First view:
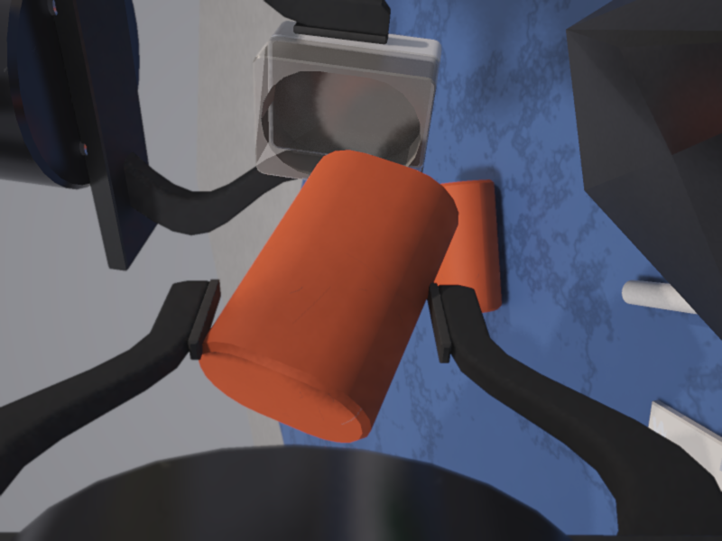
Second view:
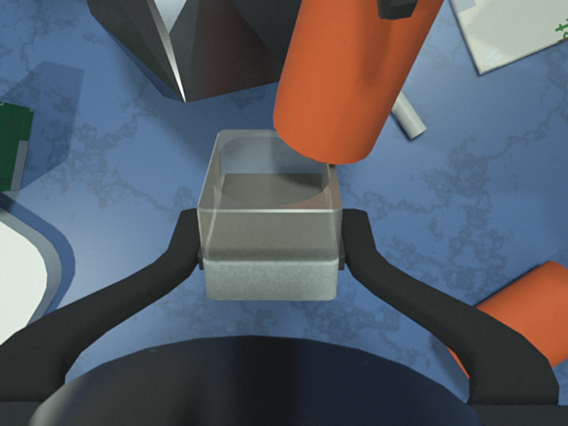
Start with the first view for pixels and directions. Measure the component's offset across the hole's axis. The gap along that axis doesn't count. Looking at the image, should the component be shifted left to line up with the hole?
Yes
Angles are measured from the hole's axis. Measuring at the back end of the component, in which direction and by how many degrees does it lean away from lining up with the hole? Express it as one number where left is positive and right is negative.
+10°
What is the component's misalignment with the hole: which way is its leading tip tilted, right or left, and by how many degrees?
Right, 10 degrees
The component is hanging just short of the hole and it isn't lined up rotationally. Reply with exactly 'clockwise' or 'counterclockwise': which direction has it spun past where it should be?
clockwise
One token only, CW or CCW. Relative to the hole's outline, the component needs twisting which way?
CCW
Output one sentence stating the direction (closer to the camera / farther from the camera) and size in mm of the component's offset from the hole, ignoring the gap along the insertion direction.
The component is 9.4 mm farther from the camera.
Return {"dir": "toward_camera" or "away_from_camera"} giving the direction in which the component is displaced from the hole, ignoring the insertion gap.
{"dir": "away_from_camera"}
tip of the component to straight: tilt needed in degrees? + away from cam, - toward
+17°
